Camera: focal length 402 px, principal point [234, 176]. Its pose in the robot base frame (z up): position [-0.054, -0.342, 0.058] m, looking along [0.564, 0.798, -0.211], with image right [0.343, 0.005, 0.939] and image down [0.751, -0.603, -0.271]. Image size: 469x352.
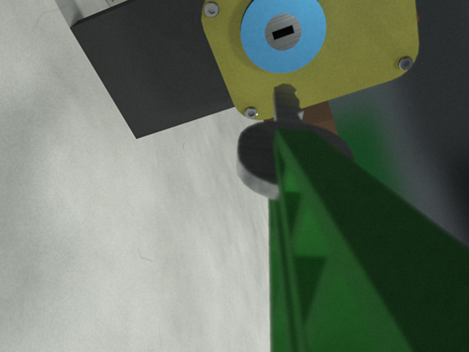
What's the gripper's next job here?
Tilt the held key's rear end 2.5° right, pivoting on its tip. Twist it 25.1° counterclockwise, as seen from its rear end. Move the held key 3 mm right. Then slide it straight in.

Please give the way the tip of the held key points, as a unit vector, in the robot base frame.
[0.00, 1.00, 0.04]

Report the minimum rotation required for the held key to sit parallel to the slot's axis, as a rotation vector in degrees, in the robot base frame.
[-3, 0, 0]

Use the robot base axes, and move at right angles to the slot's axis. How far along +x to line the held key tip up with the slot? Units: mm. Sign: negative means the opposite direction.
0

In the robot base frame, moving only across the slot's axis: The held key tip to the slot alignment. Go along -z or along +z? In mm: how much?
3 mm +z
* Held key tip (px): [285, 87]
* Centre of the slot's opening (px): [283, 32]
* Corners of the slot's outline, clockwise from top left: [271, 32], [292, 24], [294, 32], [274, 40]
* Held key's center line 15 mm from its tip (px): [289, 115]
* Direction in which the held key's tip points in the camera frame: [0.05, -0.61, 0.79]
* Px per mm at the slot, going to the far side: 2.8
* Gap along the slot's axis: 43 mm
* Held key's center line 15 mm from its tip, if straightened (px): [291, 114]
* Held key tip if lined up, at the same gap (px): [297, 84]
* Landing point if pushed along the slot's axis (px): [273, 35]
